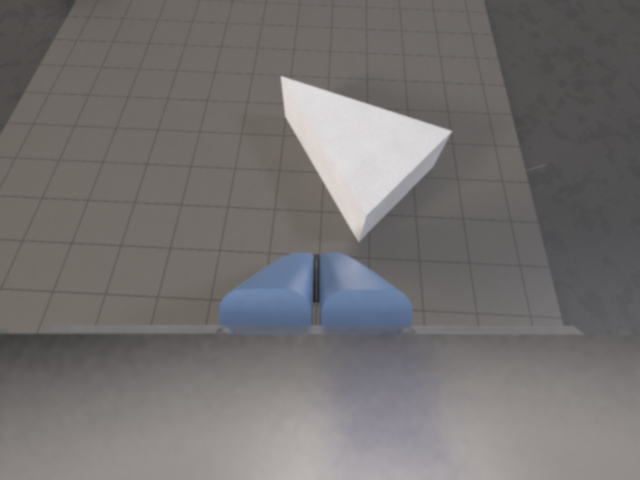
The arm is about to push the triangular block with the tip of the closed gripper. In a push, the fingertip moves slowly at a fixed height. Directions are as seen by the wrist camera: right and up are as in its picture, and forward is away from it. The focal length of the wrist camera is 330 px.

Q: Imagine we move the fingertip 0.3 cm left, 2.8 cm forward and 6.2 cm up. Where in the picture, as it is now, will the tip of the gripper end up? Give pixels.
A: [309, 124]

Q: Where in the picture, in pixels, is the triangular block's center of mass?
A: [360, 155]

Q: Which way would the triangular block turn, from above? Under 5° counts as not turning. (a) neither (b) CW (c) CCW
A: b
